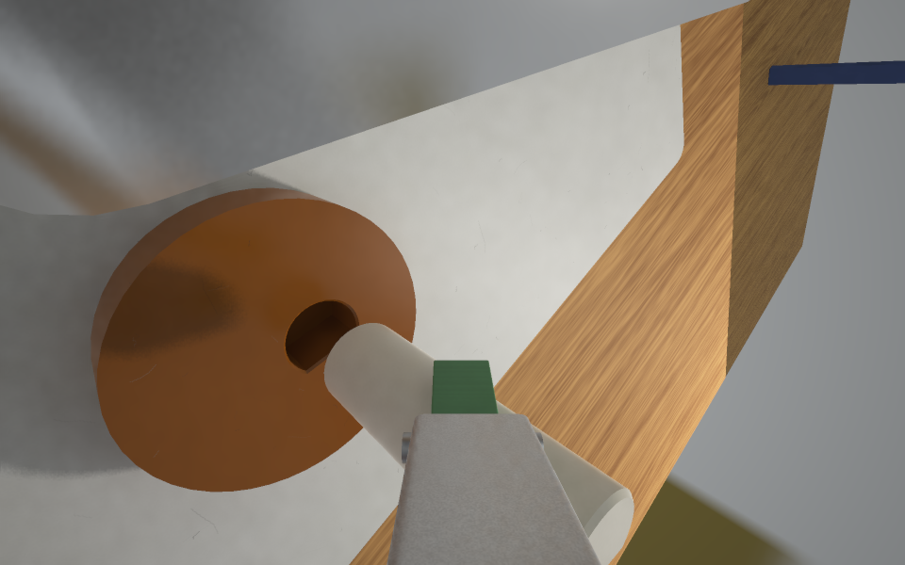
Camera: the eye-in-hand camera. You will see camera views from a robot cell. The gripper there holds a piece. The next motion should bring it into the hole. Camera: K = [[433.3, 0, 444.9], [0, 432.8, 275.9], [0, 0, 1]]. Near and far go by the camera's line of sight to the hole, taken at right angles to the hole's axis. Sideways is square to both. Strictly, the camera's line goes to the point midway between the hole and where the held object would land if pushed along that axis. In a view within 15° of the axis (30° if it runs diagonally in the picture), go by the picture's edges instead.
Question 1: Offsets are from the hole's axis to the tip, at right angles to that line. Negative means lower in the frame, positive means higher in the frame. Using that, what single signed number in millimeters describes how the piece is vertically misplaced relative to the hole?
+2 mm
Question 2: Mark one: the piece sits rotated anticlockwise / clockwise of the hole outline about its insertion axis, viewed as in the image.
clockwise
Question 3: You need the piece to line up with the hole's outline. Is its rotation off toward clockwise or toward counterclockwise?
It's off toward clockwise.
